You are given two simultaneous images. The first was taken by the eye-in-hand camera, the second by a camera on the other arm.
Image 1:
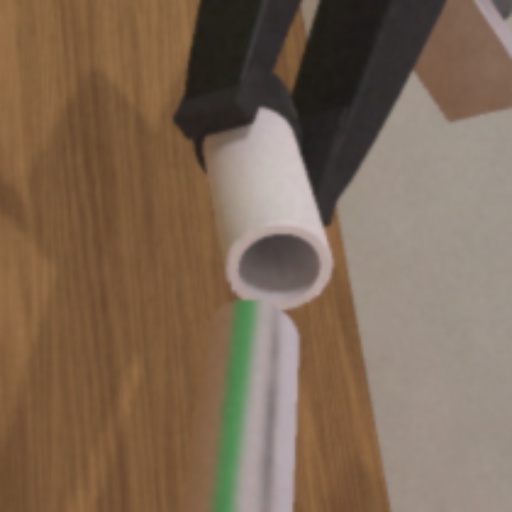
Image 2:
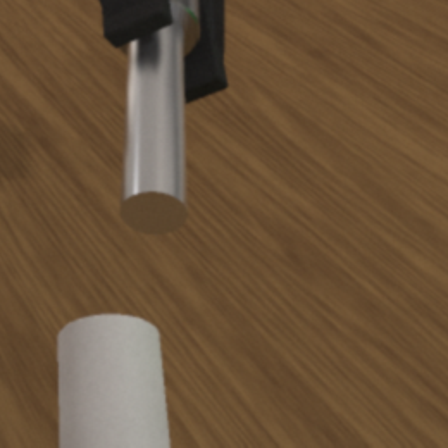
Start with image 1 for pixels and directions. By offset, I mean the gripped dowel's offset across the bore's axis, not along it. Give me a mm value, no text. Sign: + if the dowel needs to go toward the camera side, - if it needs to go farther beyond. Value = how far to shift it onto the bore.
-7.7
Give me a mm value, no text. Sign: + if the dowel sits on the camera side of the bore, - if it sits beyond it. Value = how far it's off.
7.7
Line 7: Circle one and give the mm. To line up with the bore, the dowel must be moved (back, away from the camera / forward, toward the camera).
Back, away from the camera, 7.7 mm
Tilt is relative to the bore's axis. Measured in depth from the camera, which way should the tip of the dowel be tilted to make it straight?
Toward the camera
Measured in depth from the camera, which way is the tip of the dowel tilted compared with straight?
Away from the camera
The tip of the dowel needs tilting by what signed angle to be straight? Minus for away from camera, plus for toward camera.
+3°
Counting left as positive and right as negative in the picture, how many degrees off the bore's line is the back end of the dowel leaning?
11°
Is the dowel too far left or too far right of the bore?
left
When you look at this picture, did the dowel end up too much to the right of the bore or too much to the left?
left
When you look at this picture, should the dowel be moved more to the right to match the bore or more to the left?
right
